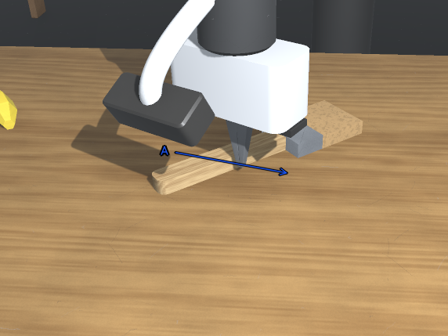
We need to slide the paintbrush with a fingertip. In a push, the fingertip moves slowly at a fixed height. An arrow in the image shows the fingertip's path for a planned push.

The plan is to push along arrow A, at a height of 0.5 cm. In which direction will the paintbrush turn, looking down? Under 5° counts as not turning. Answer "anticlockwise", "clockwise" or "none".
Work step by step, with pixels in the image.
The push goes from (175, 152) to (286, 172).
In the image, it goes mostly right.
The center of mass is at (278, 139).
The push's line passes below the center of mass.
Pushing right, below the center of mass, turns it counterclockwise.
Answer: anticlockwise
